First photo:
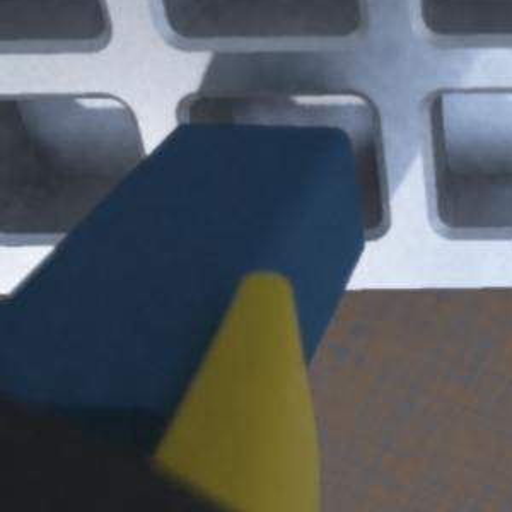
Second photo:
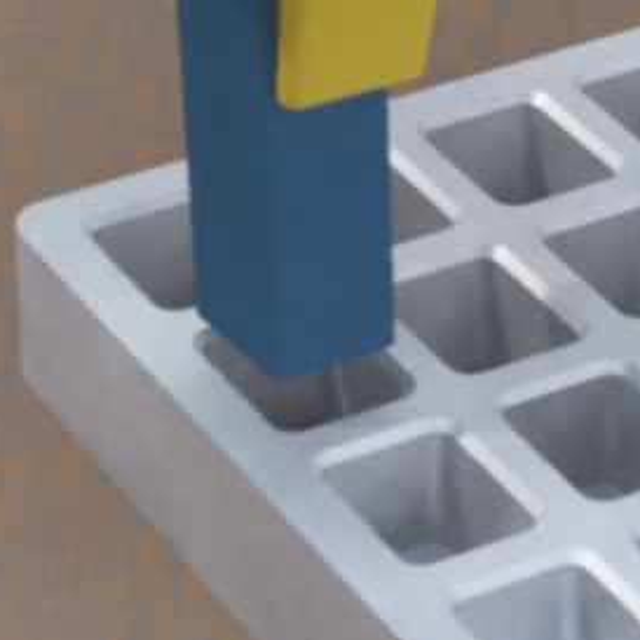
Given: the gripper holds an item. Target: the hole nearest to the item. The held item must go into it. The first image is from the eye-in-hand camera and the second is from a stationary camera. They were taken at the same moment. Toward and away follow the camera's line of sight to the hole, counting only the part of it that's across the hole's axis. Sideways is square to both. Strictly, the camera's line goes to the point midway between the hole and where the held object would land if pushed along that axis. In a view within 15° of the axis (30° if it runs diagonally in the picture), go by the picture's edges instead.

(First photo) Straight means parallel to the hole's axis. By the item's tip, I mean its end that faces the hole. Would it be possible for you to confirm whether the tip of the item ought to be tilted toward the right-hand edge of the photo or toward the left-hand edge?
It ought to be tilted toward the left-hand edge.
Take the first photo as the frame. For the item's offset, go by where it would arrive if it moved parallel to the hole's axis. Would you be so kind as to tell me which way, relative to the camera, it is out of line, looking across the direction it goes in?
Away from the camera
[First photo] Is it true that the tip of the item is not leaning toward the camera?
No
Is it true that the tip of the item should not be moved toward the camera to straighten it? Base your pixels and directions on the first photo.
Yes
